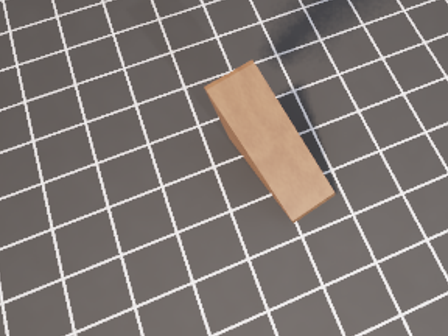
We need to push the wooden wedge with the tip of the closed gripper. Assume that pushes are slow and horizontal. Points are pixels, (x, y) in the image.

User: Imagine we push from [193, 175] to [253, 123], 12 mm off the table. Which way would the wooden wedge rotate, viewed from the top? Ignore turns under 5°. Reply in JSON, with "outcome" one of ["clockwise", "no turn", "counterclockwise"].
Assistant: {"outcome": "clockwise"}
